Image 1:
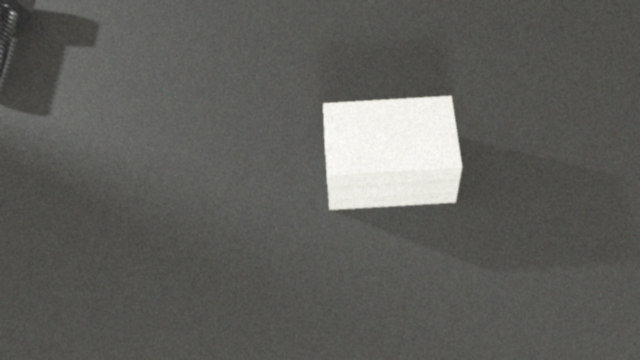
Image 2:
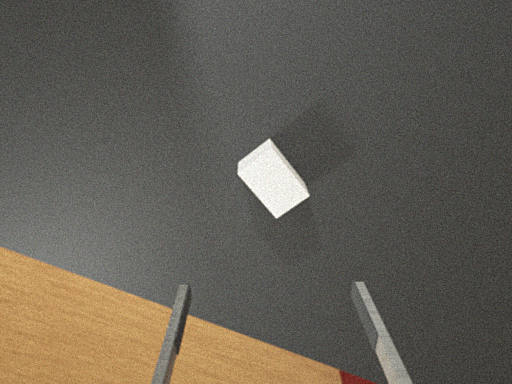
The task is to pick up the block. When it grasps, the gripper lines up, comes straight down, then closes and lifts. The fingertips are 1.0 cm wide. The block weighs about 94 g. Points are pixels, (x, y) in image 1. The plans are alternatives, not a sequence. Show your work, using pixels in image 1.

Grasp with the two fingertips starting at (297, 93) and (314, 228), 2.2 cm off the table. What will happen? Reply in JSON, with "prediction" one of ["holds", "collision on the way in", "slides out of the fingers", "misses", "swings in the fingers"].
Way in: clear.
Between the pads: nothing. They close 0.5 cm to the side of it.
Answer: {"prediction": "misses"}

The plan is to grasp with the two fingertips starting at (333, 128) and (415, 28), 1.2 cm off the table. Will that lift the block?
Way in: a finger hits the block at (340, 109).
Answer: No
